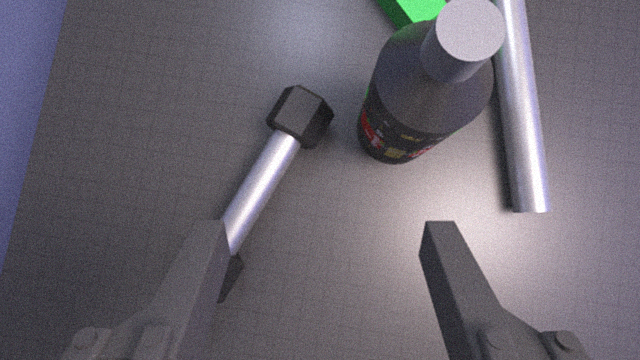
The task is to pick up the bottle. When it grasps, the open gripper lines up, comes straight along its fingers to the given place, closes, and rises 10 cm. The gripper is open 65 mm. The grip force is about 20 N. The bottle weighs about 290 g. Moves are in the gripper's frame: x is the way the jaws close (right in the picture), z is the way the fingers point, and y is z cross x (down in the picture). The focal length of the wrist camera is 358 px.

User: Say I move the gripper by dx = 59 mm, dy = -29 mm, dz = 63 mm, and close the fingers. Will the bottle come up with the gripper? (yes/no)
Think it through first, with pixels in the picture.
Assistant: Open fingertips: (384, 90) and (534, 90)
Their height above the table: 148 mm
Way in: clear.
Between the pads: nothing. They close 2 mm to the side of it.
Answer: no

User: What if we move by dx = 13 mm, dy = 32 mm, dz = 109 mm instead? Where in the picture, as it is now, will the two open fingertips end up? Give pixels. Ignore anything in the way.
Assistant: (294, 158) and (396, 158)

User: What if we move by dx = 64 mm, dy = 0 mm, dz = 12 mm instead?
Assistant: (411, 216) and (593, 217)

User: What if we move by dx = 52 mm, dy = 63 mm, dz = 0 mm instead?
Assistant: (368, 346) and (519, 347)

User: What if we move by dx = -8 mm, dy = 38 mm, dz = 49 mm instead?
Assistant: (245, 226) and (372, 227)

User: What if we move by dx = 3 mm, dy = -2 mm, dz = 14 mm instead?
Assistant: (242, 209) and (420, 209)

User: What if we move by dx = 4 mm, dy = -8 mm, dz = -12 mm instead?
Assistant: (227, 246) and (447, 247)

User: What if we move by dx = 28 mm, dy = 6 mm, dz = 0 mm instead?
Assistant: (311, 252) and (500, 253)

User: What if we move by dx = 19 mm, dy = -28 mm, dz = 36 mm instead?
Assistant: (289, 117) and (463, 117)
